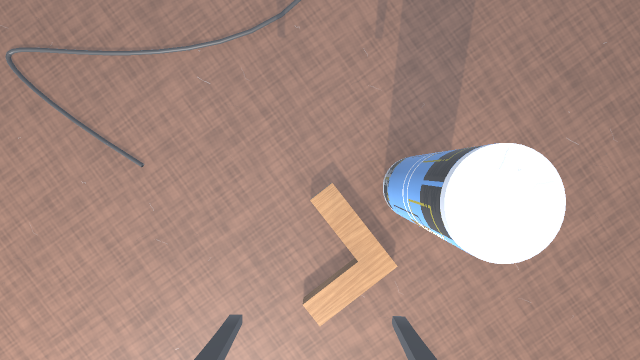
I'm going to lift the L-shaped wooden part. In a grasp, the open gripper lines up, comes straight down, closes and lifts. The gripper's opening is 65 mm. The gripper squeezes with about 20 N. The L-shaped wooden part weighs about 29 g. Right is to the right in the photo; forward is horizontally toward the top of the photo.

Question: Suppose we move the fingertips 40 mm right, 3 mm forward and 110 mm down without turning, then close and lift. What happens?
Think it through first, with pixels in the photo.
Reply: Open fingertips: (328, 249) and (411, 250)
Their height above the table: 26 mm
Way in: clear.
Between the pads: nothing. They close 11 mm short of it.
Answer: The fingers miss it, and close on air.

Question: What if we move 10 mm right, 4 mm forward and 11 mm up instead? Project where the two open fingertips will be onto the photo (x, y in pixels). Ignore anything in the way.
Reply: (261, 321) and (424, 322)

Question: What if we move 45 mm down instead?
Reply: (261, 281) and (374, 283)

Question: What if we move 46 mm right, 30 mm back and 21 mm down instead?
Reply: (343, 357) and (472, 359)

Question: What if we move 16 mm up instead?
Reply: (232, 338) and (402, 340)

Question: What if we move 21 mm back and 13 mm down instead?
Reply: (249, 348) and (385, 350)

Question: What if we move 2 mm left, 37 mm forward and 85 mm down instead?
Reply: (269, 209) and (362, 210)

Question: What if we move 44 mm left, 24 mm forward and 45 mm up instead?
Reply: (54, 308) and (278, 310)
